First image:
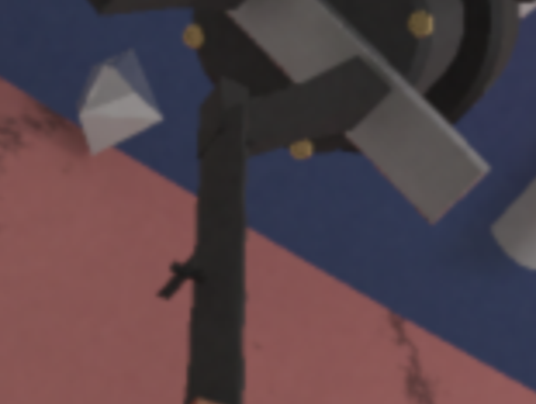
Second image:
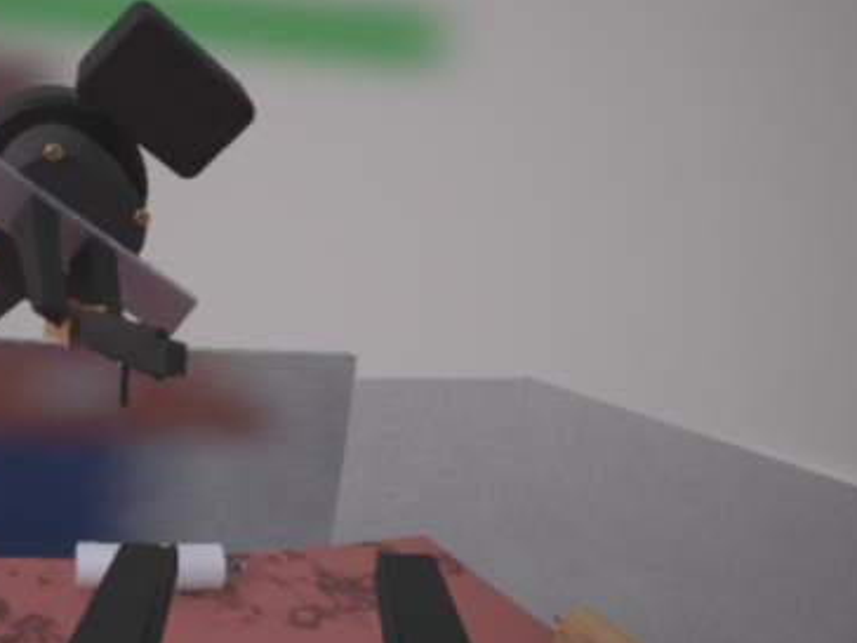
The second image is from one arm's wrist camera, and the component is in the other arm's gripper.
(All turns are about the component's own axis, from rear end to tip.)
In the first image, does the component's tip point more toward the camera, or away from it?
Away
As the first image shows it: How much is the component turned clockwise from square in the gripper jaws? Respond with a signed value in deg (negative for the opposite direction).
29
